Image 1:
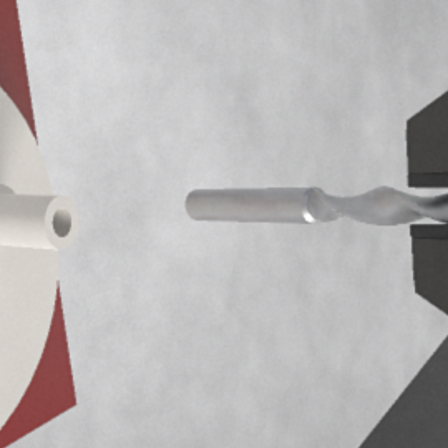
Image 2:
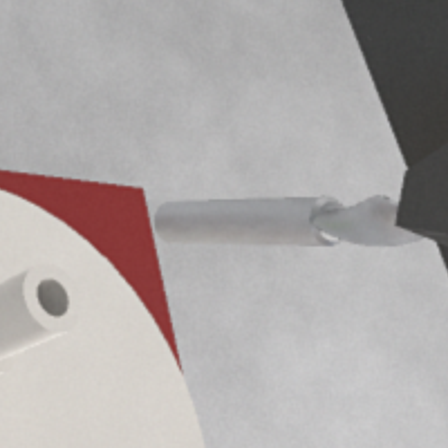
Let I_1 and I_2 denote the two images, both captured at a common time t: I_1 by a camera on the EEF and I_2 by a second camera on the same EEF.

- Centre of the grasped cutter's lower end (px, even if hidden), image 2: [168, 222]

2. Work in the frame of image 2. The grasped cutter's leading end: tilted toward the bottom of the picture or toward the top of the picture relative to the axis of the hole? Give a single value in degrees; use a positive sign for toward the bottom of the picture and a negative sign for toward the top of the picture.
-15

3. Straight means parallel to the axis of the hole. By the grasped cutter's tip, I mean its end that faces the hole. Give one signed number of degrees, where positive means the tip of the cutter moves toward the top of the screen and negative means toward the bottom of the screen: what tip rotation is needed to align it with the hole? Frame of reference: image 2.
-15

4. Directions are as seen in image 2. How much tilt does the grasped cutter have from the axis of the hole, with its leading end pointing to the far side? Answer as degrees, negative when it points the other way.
13

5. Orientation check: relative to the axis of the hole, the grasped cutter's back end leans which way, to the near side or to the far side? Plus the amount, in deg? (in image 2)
13° to the near side
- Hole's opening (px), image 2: [52, 297]

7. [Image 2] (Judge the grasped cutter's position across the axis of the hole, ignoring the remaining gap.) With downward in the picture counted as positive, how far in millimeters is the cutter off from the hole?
-2.6 mm
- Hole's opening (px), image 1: [62, 222]
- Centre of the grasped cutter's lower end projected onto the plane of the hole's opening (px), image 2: [29, 288]
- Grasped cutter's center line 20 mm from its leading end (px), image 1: [278, 205]
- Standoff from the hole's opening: 29.7 mm
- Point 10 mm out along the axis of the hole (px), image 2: [96, 277]
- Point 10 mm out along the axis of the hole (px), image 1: [103, 224]
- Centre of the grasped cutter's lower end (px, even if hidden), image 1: [196, 205]
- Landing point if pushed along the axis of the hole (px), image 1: [62, 200]

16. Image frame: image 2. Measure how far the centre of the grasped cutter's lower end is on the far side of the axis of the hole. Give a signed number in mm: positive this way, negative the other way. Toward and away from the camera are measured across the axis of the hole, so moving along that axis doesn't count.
-3.4

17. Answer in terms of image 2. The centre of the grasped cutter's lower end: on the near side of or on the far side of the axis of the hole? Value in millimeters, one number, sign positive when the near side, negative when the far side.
3.4

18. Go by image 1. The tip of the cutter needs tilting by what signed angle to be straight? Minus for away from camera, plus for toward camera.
+20°

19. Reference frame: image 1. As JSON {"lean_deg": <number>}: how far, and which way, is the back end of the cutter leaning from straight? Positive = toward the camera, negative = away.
{"lean_deg": 20}
